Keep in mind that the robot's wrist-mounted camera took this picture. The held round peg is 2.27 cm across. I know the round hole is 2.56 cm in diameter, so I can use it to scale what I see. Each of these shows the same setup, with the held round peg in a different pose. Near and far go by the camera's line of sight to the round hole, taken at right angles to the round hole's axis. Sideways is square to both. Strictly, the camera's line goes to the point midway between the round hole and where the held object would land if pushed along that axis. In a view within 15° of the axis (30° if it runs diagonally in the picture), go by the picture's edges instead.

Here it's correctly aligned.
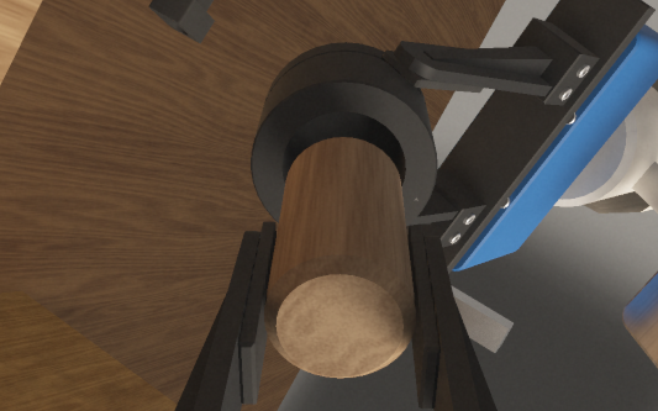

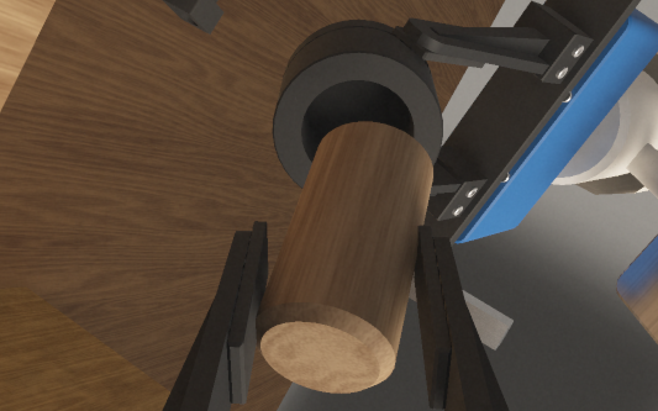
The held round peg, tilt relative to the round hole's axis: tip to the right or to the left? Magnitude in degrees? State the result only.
13° right
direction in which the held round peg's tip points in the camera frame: [0.22, -0.69, 0.69]
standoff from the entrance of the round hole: 26.4 mm

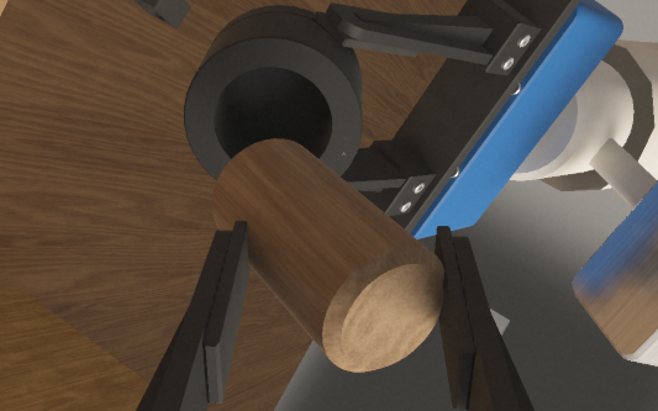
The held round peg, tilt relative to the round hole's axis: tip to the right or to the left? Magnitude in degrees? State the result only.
31° left
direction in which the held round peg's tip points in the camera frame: [-0.52, -0.43, 0.74]
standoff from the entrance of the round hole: 21.1 mm

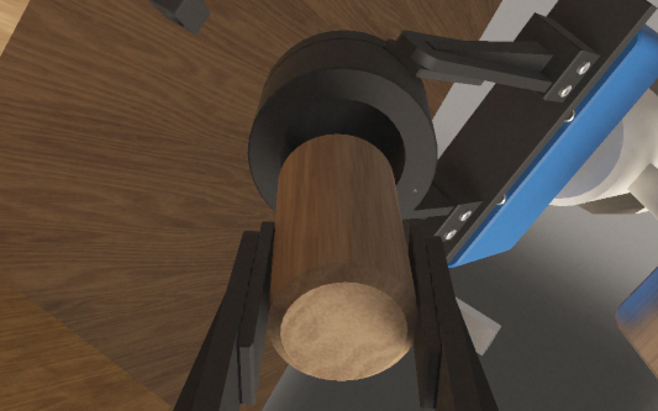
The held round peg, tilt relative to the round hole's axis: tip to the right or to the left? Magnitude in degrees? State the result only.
3° left
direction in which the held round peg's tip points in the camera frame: [-0.03, -0.50, 0.86]
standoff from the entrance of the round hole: 6.3 mm

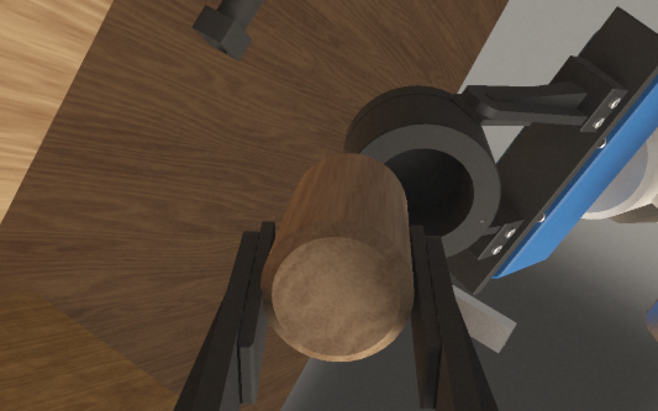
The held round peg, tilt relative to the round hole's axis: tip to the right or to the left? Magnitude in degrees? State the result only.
1° right
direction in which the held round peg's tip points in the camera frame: [0.05, -0.27, 0.96]
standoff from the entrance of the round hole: 30.6 mm

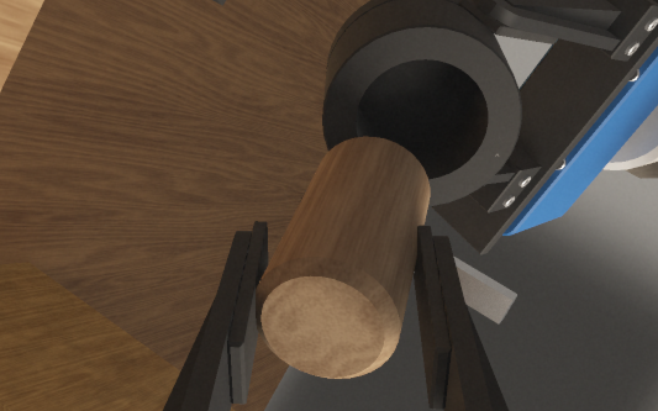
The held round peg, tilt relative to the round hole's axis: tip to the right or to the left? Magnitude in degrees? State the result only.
11° right
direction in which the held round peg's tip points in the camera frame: [0.20, -0.47, 0.86]
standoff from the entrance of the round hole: 3.4 mm

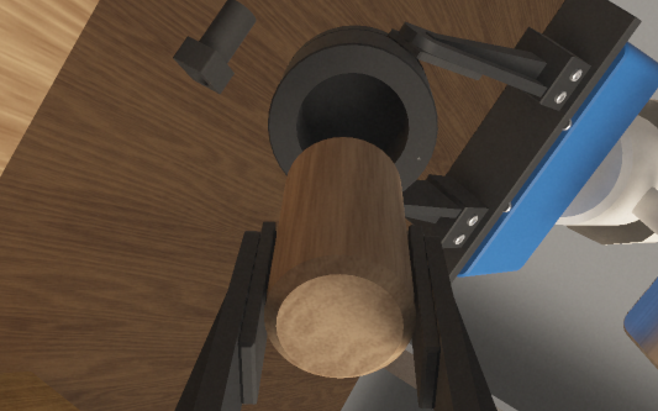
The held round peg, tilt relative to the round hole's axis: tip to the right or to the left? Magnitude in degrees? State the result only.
2° left
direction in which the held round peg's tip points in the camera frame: [0.01, -0.46, 0.89]
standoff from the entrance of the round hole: 25.5 mm

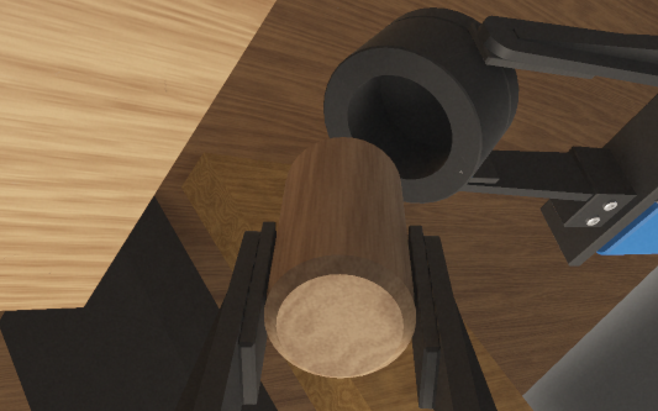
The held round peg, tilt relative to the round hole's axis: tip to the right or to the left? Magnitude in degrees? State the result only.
18° left
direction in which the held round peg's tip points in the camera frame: [0.01, -0.46, 0.89]
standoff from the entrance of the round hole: 25.1 mm
